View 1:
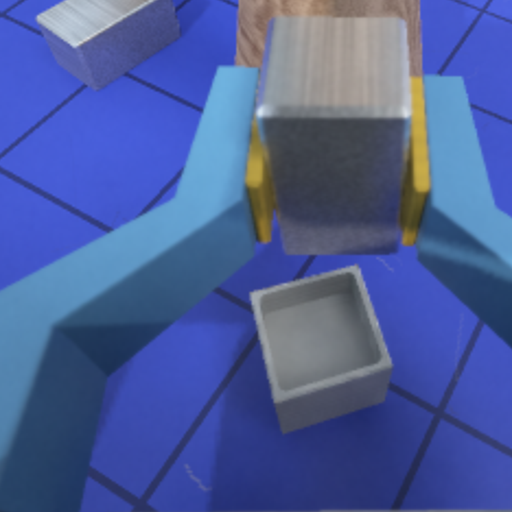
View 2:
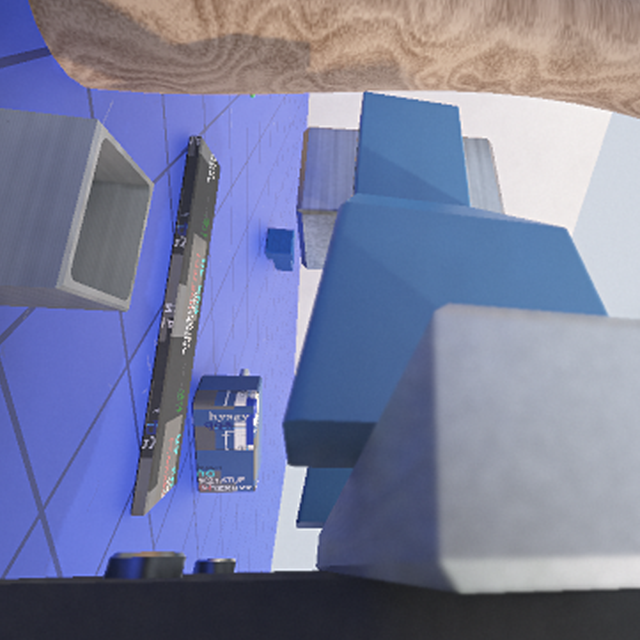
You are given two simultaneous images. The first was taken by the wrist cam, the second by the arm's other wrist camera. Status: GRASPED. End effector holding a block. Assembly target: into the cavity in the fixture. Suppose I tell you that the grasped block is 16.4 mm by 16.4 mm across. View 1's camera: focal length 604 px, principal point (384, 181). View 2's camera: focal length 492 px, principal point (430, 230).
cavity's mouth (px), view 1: (319, 327)
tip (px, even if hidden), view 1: (342, 210)
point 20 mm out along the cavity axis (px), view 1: (317, 274)
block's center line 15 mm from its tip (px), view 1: (339, 144)
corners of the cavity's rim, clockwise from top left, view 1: (257, 296), (353, 270), (383, 361), (280, 393)
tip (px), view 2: (302, 199)
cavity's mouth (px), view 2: (116, 225)
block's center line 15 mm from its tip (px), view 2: (398, 203)
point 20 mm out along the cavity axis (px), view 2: (276, 237)
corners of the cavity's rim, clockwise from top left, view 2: (103, 134), (151, 187), (128, 302), (68, 278)
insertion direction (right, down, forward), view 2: [-0.98, -0.08, -0.19]
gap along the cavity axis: 23 mm
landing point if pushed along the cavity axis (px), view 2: (144, 184)
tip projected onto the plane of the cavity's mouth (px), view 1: (340, 277)
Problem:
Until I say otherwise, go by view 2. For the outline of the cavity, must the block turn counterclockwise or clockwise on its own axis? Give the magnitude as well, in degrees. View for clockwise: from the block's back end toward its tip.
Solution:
17 degrees counterclockwise
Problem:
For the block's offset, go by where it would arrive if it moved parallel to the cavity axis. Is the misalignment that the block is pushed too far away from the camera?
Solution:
Yes
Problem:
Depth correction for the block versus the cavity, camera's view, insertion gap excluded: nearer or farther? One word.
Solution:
nearer
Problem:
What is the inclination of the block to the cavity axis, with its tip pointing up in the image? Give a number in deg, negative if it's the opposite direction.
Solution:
-3
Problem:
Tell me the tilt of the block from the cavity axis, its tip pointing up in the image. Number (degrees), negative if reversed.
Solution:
-3
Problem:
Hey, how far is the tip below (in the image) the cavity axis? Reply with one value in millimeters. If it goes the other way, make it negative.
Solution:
-6
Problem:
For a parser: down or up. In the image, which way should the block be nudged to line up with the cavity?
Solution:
down
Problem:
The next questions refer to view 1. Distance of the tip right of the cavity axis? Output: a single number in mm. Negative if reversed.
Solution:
4
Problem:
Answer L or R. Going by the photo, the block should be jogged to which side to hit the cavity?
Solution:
L
